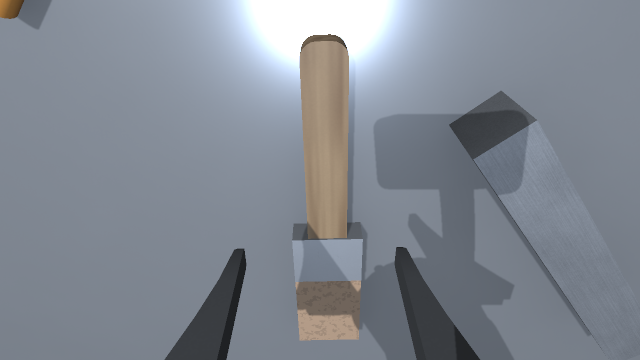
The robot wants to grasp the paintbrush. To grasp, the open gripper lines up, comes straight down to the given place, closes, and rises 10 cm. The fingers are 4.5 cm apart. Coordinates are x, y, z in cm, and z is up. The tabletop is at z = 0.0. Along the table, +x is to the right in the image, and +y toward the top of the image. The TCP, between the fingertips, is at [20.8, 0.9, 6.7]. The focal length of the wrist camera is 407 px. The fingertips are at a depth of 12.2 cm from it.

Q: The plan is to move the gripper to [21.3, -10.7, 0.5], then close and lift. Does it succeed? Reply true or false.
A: false

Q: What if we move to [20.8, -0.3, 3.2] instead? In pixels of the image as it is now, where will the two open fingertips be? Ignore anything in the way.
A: [262, 219] and [377, 218]

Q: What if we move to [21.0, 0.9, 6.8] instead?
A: [251, 259] and [402, 257]

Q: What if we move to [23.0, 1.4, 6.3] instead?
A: [320, 235] and [468, 234]

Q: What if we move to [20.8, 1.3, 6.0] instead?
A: [247, 233] and [392, 232]

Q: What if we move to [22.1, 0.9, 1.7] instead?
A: [297, 173] and [408, 172]

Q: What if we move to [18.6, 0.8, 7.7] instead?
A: [164, 283] and [325, 281]

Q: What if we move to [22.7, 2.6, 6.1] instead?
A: [308, 199] and [462, 198]

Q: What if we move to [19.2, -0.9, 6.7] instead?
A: [200, 299] and [340, 298]
